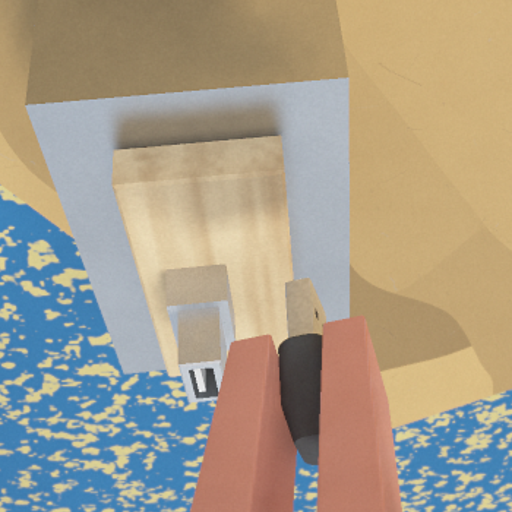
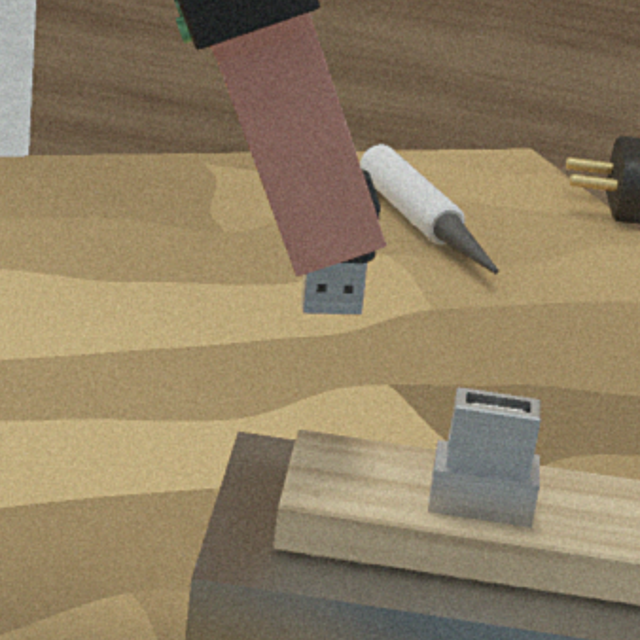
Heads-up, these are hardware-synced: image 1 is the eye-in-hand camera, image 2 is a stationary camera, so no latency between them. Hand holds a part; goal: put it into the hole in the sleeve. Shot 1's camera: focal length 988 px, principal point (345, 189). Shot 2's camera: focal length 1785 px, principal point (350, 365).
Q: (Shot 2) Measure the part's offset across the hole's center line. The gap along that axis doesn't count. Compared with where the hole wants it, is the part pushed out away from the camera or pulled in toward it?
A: Pushed out
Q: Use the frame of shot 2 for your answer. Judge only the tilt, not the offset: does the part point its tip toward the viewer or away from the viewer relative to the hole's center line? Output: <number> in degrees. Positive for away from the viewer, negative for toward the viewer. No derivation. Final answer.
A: 1
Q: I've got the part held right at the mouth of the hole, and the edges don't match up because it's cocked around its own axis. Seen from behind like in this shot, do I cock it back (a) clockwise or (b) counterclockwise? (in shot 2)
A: a
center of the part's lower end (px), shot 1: (305, 297)
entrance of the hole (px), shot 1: (204, 383)
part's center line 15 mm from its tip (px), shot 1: (311, 372)
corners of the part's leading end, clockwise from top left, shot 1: (284, 281), (309, 276), (325, 313), (301, 318)
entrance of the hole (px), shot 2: (498, 402)
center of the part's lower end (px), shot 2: (331, 310)
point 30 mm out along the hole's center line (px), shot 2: (525, 255)
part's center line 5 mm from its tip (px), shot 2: (333, 287)
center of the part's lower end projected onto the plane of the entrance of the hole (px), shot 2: (328, 328)
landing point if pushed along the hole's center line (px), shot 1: (303, 278)
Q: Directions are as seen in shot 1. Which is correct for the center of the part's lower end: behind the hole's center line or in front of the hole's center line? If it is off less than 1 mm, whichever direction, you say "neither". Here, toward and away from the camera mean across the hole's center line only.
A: in front
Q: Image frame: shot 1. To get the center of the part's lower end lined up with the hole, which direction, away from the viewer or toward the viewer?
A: away
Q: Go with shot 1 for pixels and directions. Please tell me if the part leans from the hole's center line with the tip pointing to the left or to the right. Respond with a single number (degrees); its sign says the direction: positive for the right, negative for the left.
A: 1
